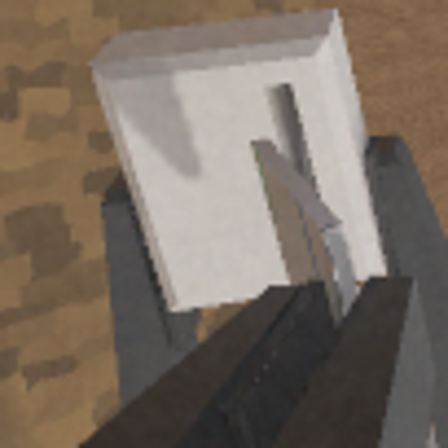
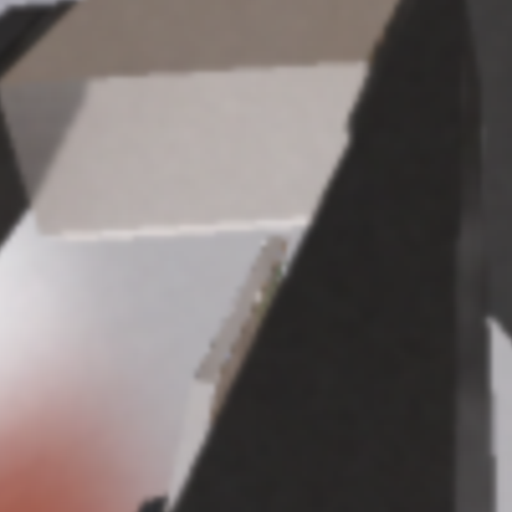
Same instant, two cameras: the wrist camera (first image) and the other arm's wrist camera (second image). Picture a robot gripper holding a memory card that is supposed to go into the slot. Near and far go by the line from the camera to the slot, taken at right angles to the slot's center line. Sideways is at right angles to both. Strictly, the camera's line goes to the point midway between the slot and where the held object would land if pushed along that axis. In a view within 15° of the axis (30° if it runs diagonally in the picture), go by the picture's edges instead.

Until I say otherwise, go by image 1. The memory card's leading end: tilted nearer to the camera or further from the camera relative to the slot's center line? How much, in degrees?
10 deg further
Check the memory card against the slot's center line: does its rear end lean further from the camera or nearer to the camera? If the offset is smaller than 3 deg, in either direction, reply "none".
nearer
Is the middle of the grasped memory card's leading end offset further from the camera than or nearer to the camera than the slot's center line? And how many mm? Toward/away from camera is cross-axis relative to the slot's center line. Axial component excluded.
0.1 mm nearer
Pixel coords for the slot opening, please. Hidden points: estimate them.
(300, 173)
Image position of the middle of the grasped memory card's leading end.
(283, 229)
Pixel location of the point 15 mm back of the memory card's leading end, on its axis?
(316, 273)
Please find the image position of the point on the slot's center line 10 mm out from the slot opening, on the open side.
(292, 202)
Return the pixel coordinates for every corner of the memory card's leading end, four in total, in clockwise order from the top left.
(249, 141), (268, 136), (315, 311), (298, 317)
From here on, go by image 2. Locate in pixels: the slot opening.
(206, 139)
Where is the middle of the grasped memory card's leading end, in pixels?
(244, 302)
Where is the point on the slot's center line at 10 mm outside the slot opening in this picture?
(227, 228)
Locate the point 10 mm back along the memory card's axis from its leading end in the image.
(228, 380)
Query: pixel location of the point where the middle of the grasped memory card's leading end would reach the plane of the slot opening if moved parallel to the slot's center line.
(206, 139)
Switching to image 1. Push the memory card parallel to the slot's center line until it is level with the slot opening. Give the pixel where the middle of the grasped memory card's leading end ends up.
(300, 172)
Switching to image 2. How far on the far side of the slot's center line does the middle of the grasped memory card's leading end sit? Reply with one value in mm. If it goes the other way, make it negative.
0.1
